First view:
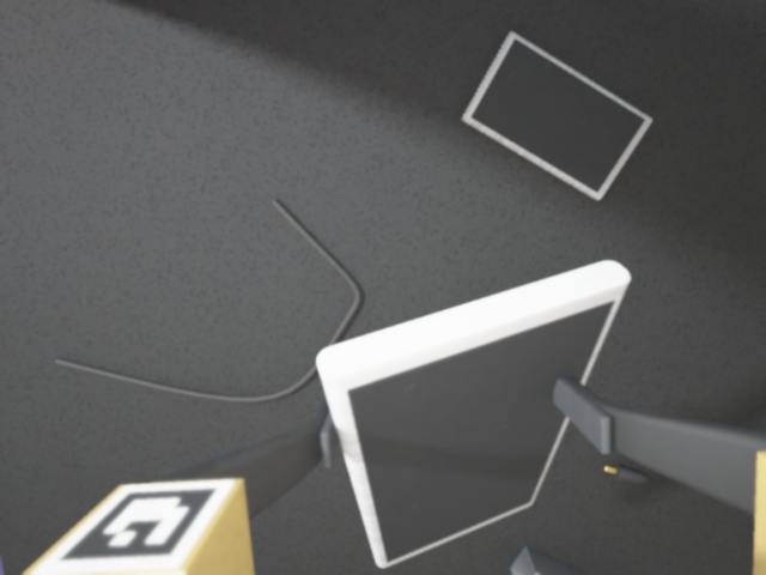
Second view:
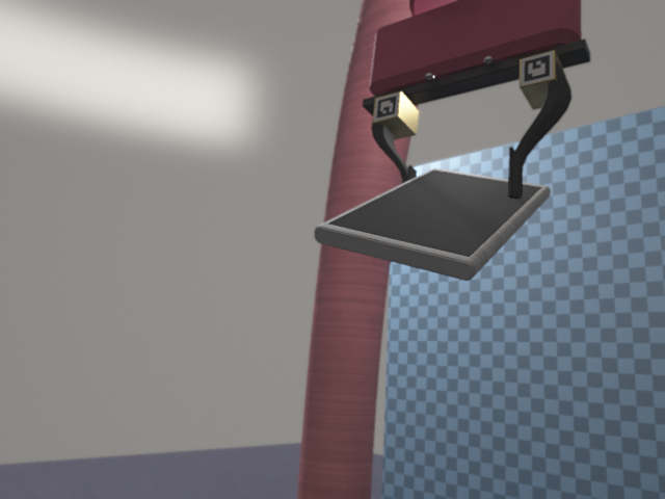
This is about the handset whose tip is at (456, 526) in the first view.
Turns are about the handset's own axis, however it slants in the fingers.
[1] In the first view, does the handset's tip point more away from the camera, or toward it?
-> away

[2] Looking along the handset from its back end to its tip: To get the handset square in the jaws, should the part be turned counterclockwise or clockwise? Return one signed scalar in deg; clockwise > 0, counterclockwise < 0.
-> 18.0
